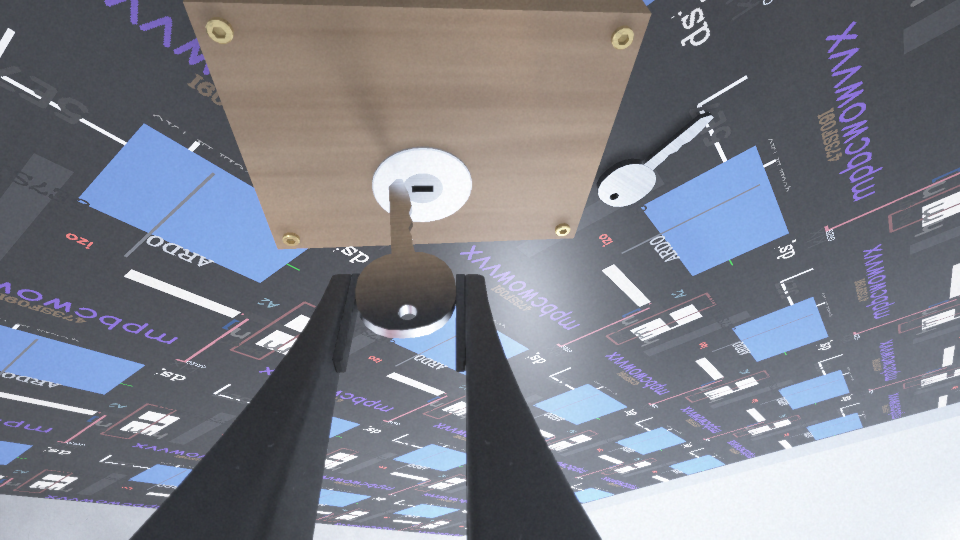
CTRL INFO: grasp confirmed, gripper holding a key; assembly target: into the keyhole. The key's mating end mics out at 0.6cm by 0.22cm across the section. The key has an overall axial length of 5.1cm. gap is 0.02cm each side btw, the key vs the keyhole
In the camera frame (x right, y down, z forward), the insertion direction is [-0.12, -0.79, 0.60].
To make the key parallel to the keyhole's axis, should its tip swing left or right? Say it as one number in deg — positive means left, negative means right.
-1

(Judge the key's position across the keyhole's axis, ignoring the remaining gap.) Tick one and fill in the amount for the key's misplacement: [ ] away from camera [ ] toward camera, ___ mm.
Toward camera, 5.7 mm

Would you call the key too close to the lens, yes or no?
Yes

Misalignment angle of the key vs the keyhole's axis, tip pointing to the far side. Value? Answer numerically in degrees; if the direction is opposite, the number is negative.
+3

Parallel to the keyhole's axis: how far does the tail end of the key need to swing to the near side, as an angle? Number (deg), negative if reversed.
-3

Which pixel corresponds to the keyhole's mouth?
(422,188)

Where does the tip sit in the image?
(399,182)

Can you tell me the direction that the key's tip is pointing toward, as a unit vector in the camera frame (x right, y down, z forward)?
[-0.15, -0.76, 0.64]

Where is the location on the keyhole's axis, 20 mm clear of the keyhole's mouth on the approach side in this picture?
(426,239)

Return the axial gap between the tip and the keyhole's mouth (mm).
3.1 mm

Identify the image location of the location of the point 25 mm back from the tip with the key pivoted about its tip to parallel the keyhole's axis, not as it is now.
(401,249)

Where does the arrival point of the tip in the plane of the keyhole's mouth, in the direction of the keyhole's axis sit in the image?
(399,174)
